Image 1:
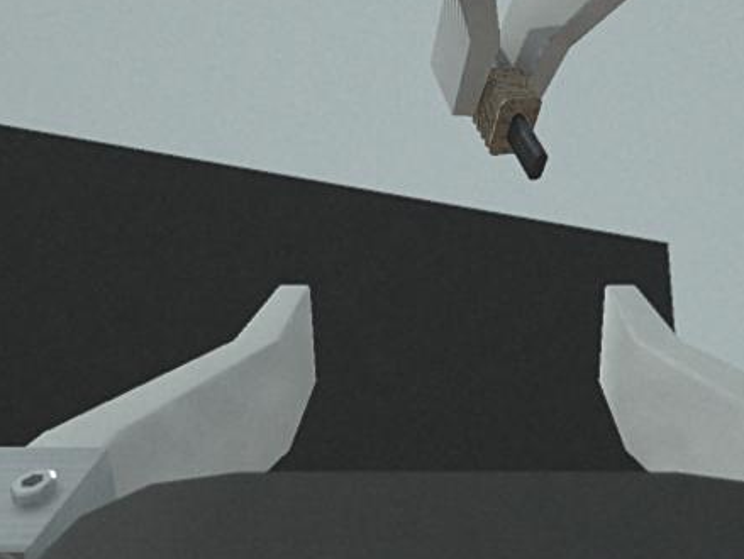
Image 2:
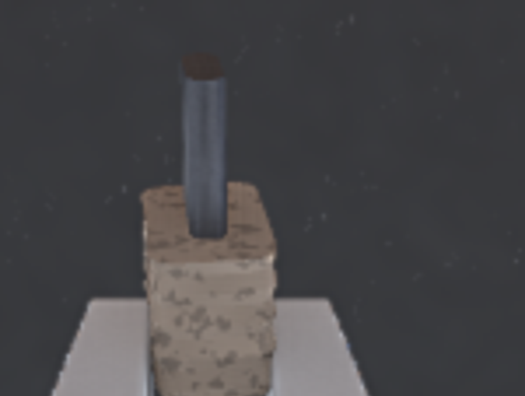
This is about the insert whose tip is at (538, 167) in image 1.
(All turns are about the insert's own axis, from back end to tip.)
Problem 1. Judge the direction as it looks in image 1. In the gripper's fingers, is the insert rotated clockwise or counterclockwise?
Counterclockwise

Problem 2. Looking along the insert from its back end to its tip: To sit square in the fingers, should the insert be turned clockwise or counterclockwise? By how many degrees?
5.3° counterclockwise
